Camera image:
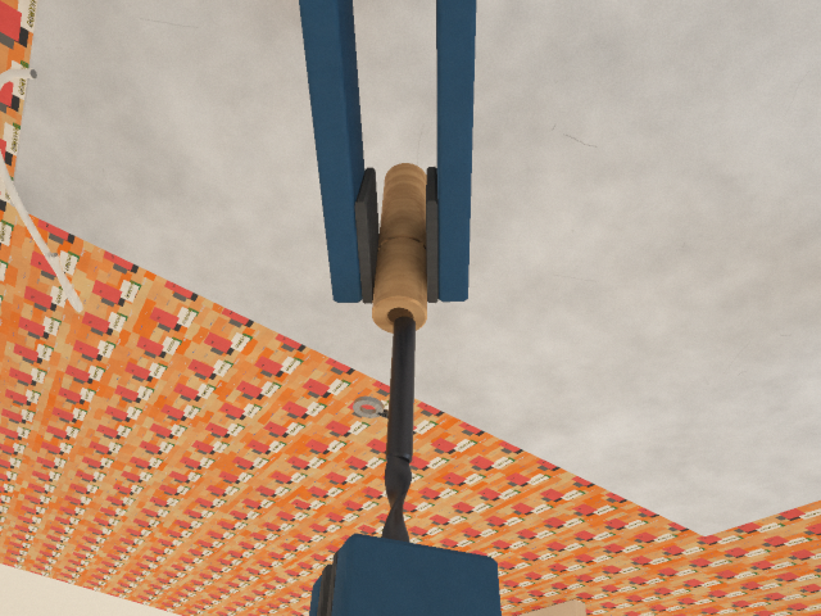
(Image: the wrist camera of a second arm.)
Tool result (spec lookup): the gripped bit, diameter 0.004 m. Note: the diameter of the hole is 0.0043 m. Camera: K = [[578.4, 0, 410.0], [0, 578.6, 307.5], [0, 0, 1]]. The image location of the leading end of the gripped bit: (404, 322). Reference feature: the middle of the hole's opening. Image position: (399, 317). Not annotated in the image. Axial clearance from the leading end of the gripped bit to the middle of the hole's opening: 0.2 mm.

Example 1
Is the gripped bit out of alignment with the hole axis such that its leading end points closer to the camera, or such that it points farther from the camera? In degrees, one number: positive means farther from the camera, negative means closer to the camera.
0
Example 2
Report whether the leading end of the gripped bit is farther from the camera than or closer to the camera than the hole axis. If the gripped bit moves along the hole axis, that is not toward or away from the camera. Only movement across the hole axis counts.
farther
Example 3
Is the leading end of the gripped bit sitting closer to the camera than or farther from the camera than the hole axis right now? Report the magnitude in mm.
farther, 1.1 mm
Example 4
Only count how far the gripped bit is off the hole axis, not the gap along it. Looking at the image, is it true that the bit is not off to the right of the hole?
No
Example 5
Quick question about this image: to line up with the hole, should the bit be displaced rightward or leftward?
It should be displaced leftward.
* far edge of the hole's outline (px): (399, 325)
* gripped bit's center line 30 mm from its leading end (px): (398, 476)
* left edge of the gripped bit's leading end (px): (395, 321)
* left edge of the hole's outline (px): (387, 316)
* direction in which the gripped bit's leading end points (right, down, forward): [0.02, -0.72, 0.69]
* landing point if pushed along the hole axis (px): (404, 321)
